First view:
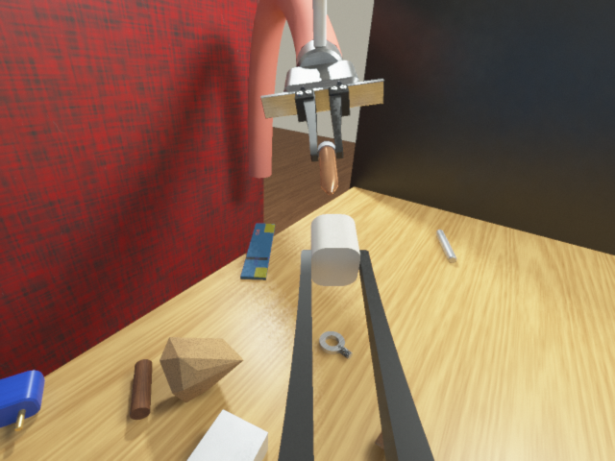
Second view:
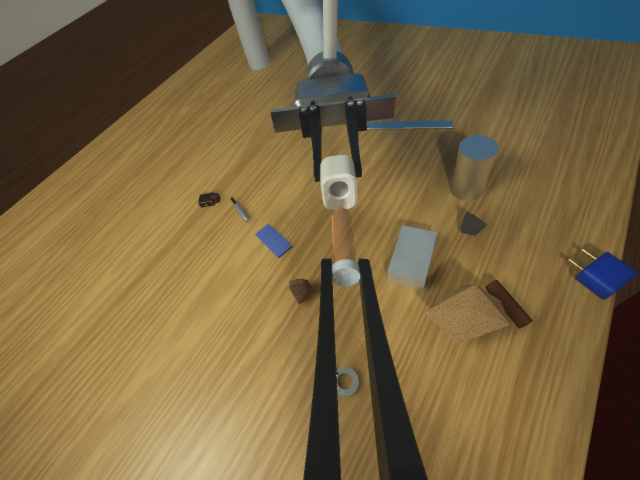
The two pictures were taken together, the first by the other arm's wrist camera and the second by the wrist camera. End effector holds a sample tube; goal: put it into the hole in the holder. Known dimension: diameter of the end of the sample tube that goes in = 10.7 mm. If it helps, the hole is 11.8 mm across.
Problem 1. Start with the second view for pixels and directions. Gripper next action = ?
Shift the sample tube 4.9 mm away from the viewer. Then guide it straight in.
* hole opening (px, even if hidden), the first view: (332, 228)
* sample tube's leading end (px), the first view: (330, 193)
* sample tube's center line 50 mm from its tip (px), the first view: (326, 152)
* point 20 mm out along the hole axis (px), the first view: (330, 205)
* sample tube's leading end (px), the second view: (340, 207)
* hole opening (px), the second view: (339, 190)
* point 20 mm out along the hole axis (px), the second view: (341, 209)
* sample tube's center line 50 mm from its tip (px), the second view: (345, 272)
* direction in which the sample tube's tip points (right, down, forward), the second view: [0.00, -0.67, 0.74]
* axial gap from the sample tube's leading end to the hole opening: 24.4 mm
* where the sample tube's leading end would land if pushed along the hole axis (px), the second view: (338, 183)
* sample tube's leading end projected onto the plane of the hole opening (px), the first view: (332, 220)
